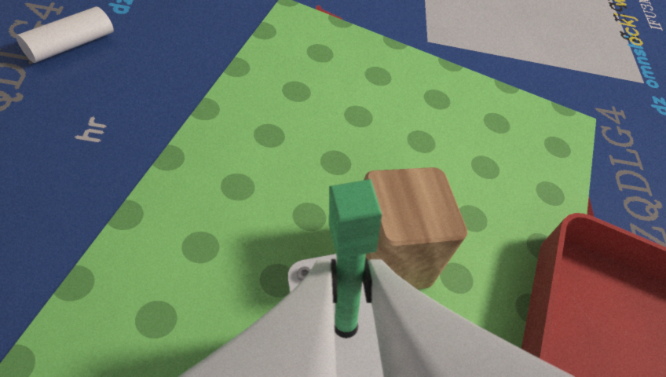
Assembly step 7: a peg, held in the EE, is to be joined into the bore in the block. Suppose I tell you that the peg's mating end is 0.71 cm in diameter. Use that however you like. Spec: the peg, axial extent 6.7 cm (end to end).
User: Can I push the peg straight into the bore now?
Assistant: Yes. It's lined up and straight, so push it straight in.
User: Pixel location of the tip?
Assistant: x=346, y=320
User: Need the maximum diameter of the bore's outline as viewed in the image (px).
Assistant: 25
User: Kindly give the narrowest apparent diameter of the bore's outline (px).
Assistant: 24
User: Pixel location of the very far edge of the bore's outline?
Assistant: x=346, y=314
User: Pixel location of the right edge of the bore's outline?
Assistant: x=358, y=327
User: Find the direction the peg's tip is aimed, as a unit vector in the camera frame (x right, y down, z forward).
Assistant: [-0.01, 0.57, 0.82]
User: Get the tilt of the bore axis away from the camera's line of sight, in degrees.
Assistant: 21
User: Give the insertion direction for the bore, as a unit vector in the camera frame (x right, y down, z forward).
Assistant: [-0.01, 0.57, 0.82]
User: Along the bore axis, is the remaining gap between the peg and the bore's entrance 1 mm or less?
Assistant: no
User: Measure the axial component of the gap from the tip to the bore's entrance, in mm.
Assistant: 4.4
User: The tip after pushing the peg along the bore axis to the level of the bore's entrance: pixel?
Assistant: x=345, y=326
